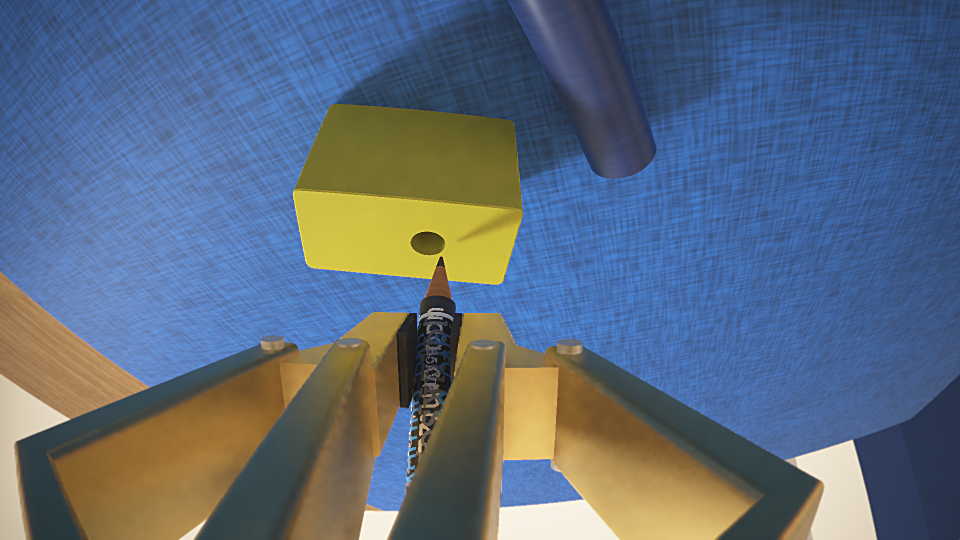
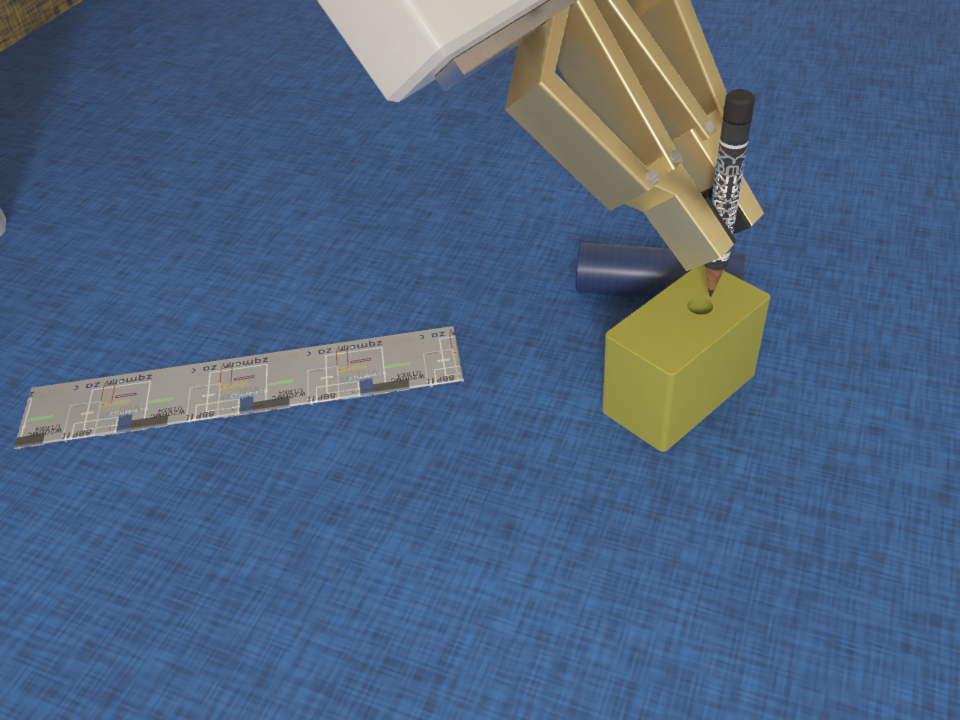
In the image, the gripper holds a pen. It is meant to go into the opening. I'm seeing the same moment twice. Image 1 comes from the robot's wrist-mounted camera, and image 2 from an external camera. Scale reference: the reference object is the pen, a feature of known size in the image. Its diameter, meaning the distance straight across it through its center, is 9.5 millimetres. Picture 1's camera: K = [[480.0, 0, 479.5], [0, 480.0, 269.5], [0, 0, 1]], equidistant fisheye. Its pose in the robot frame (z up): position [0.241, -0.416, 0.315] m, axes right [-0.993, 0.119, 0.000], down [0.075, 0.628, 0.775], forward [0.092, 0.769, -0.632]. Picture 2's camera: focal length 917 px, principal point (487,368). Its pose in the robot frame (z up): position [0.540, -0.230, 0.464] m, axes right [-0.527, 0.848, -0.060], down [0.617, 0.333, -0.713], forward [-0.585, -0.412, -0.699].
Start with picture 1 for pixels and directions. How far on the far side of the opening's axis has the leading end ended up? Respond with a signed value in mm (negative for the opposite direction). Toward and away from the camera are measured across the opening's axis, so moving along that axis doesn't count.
+1

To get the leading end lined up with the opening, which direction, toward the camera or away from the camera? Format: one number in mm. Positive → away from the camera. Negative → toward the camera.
-1

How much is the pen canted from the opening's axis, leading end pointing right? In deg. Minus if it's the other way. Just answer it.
0
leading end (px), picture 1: (441,257)
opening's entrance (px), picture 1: (428,243)
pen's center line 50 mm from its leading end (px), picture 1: (430,425)
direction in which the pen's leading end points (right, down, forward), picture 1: [0.00, -0.78, 0.63]
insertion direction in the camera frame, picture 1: [0.00, -0.77, 0.63]
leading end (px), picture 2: (710,296)
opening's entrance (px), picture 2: (700,306)
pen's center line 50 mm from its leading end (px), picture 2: (726,188)
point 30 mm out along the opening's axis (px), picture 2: (708,245)
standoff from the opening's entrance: 4 mm
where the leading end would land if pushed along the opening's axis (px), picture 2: (709,302)
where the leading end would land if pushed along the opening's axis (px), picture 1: (441,248)
